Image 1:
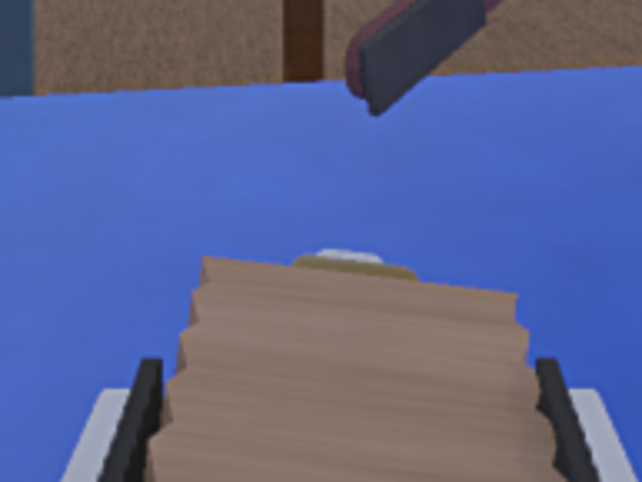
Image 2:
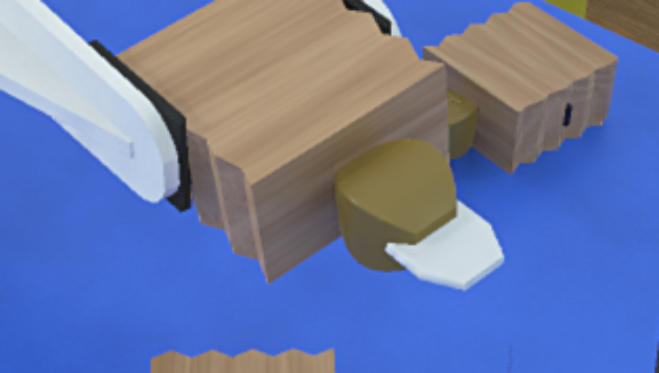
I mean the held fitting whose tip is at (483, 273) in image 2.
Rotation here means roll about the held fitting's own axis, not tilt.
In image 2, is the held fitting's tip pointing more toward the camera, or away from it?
Toward
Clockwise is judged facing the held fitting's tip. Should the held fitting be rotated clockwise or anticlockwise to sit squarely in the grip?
Clockwise
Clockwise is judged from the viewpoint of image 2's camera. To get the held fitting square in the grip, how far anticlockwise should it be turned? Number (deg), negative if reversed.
-7
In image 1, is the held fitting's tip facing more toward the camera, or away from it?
Away
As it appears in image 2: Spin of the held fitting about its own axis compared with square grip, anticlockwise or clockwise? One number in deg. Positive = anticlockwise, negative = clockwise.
7
